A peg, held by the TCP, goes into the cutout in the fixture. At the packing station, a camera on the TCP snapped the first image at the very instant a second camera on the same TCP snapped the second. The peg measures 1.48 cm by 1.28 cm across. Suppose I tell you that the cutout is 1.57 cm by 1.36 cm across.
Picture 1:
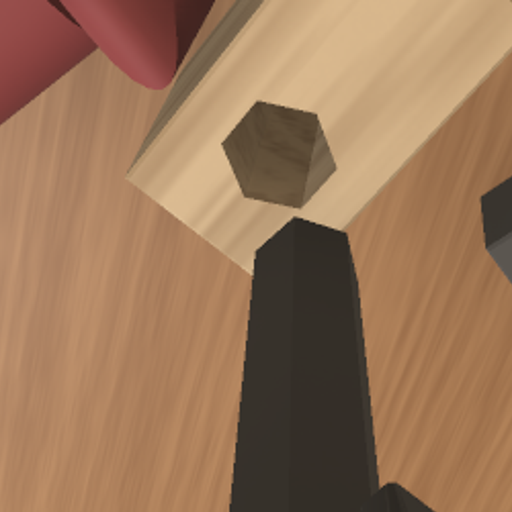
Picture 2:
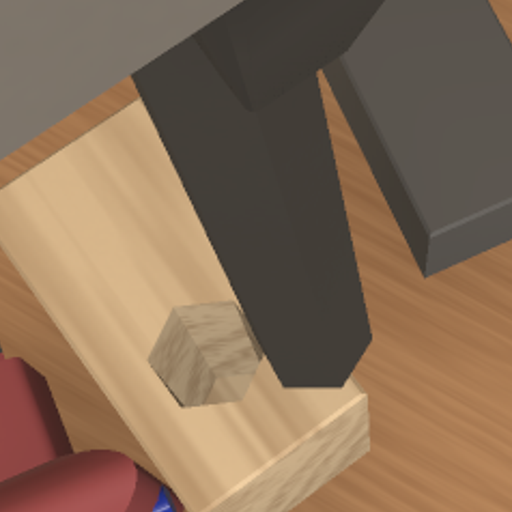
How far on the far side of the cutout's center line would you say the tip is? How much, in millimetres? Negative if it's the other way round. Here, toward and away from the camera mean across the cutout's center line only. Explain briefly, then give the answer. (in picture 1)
Picture 1: tip at (307, 266), cutout at (279, 156)
Picture 2: tip at (314, 340), cutout at (207, 353)
Let g be the gap along the axis, d the offset away from picture 1's camera, and s the offset to the right in picture 1
s ≈ 6.7 mm
In picture 1 it looks 13.0 mm out along the axis: 0.36 g + 0.93 d - 0.05 s = 13.0
In picture 2 it looks -5.4 mm out along the axis: 0.26 g - 0.81 d + 0.52 s = -5.4
Solving: g = 4.8 mm, d = 12.5 mm
Final answer: 12.5
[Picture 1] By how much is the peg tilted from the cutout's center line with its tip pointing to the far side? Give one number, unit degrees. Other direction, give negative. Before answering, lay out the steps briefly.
If it were straight, the peg would be seen about 26° from end-on
It's seen about 21° from end-on
Its rear end leans 26 - 21 = 5° to the near side, so its tip points to the far side
Final answer: 5
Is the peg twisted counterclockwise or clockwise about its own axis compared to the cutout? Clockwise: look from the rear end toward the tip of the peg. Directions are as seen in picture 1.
Clockwise
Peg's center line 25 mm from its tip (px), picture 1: (307, 340)
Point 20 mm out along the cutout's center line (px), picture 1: (263, 216)
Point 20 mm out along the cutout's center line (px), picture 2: (184, 313)
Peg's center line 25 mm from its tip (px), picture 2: (288, 264)
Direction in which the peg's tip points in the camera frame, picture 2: [0.04, 0.36, 0.93]
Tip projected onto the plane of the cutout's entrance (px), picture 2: (316, 349)
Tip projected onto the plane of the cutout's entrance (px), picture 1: (309, 251)
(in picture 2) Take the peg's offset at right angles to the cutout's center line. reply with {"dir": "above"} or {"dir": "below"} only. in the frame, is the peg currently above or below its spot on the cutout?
{"dir": "above"}
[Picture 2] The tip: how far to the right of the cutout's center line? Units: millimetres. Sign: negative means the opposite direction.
14.2
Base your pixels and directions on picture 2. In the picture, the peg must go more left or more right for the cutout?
More left
